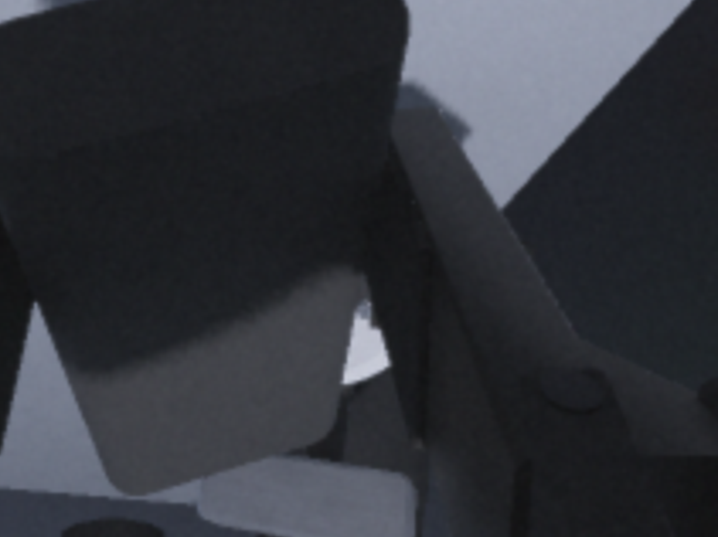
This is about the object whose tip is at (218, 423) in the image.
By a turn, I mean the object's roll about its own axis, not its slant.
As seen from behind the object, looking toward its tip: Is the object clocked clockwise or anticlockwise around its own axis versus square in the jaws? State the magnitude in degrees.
anticlockwise, 15°

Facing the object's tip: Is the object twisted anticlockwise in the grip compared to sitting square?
no
